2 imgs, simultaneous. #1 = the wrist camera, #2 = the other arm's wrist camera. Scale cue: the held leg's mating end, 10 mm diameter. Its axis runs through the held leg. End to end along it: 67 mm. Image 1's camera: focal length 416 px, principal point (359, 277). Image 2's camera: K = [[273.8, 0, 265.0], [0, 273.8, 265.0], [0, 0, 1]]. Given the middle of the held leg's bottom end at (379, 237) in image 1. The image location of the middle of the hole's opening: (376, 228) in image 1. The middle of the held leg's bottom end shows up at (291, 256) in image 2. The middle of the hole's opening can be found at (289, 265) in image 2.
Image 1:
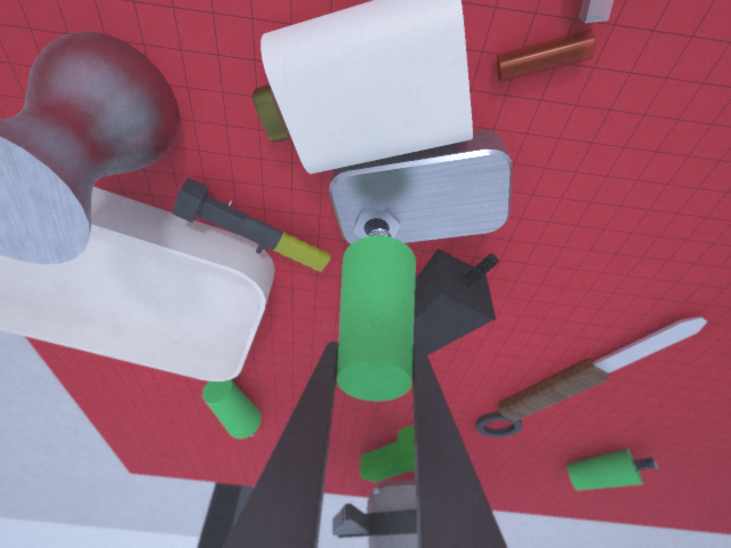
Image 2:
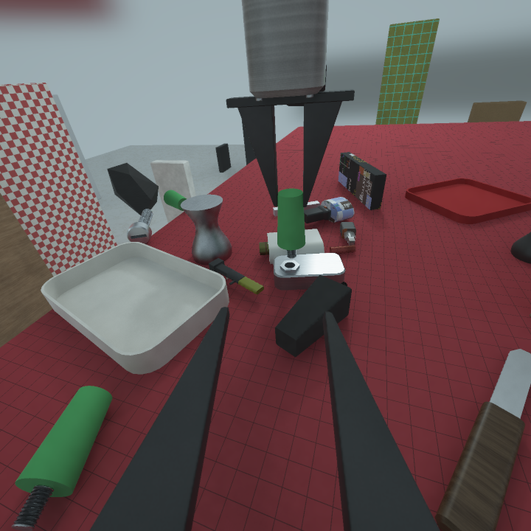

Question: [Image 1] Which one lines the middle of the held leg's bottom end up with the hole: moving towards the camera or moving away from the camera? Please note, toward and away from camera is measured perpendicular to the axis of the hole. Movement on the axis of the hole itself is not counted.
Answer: away
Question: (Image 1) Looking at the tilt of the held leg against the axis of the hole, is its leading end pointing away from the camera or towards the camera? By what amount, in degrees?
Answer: 0°
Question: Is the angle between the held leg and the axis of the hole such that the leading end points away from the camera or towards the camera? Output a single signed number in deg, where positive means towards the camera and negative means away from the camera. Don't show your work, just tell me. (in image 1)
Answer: 0
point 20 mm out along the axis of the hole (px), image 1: (375, 260)
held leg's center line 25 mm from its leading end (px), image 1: (378, 281)
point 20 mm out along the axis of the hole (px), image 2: (289, 248)
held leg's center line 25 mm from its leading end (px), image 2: (291, 234)
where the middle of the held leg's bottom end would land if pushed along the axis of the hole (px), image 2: (291, 263)
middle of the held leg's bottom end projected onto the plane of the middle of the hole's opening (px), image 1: (380, 223)
